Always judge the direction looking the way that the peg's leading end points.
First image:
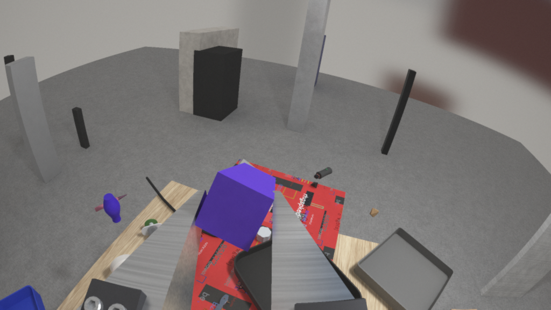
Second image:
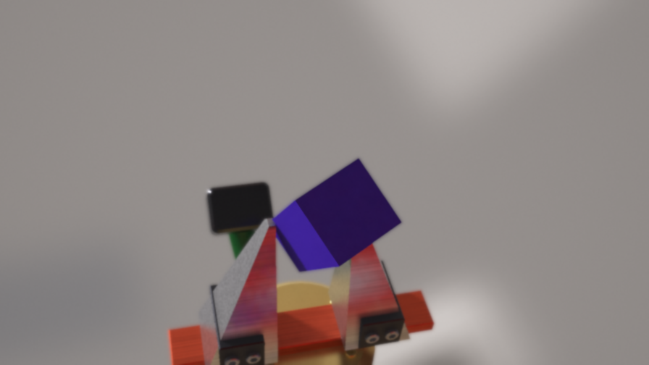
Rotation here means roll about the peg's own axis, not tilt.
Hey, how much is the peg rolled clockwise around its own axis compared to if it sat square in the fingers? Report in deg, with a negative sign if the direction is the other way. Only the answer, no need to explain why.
26
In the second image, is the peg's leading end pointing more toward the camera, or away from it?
toward
